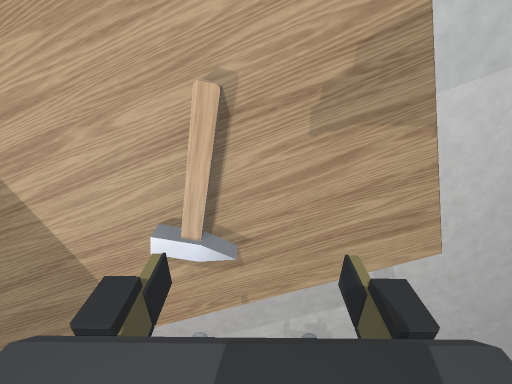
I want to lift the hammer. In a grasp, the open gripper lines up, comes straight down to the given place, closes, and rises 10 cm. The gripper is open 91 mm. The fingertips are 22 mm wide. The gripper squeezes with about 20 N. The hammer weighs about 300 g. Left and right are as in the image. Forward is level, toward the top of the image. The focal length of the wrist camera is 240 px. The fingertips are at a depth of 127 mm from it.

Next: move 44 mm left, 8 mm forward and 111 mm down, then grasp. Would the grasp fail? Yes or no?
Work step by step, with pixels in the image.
Open fingertips: (159, 172) and (257, 173)
Their height above the table: 6 mm
Way in: clear.
The fingers overlap it by 11 mm from their tips.
Width at the pads: 26 mm
Once gripped, the pads press on it head-on.
Weight: about 300 g
Center of mass: (189, 237), 73 mm horizontally from the middle of where it's gripped
The pads can hold that.
Answer: No
